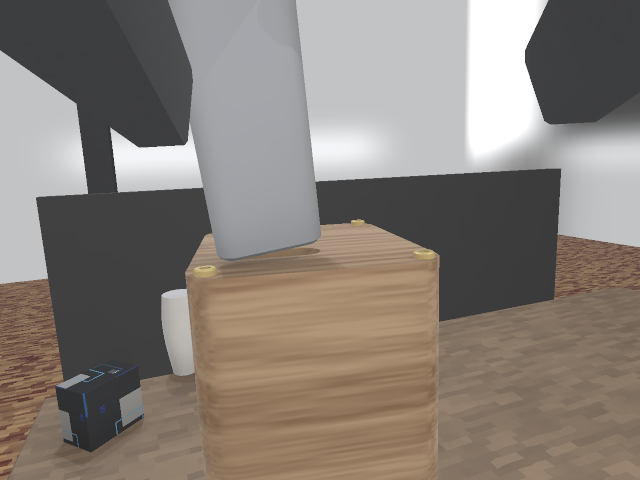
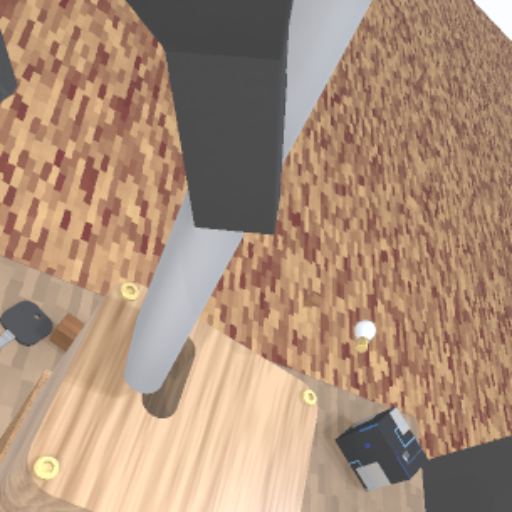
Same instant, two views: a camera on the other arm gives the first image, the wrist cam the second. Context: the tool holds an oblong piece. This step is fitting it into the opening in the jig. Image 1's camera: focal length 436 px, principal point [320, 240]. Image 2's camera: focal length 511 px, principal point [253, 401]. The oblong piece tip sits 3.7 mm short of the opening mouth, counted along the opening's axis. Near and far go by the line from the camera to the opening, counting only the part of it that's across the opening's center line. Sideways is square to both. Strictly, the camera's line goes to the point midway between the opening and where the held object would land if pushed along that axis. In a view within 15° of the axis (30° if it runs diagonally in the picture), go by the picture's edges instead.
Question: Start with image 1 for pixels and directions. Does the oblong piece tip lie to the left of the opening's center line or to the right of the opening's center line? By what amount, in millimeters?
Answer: 0.0 mm
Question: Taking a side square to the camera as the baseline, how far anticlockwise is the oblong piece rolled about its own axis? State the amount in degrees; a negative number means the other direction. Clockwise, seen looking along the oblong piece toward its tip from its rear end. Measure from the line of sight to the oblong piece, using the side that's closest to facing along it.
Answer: +9
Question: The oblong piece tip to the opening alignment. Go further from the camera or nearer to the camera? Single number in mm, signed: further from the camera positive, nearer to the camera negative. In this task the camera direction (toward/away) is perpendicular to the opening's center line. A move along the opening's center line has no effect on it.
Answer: +9.3
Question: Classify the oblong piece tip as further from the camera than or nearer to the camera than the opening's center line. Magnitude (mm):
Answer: 9.3 mm nearer
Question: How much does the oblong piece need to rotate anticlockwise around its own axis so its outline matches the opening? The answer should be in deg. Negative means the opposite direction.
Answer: -8
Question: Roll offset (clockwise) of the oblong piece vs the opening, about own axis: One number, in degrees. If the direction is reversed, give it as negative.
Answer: -8
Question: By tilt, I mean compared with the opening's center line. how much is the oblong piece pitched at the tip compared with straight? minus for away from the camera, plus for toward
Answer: -11°
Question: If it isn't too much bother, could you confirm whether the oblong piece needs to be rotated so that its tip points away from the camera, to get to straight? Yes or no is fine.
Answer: No
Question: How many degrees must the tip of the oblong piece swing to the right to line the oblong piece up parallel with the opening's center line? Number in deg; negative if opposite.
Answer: -5
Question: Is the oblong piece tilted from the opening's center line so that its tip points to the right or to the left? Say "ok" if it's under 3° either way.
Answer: right
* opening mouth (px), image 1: [271, 253]
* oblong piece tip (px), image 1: [270, 247]
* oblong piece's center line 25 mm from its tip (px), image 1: [257, 160]
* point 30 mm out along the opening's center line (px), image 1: [265, 154]
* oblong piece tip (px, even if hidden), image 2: [148, 351]
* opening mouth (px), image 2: [170, 373]
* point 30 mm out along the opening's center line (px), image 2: [221, 329]
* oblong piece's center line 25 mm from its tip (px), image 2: [173, 296]
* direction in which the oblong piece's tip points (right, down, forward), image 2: [-0.41, 0.48, 0.77]
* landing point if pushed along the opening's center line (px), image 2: [143, 356]
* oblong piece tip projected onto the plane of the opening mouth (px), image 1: [271, 260]
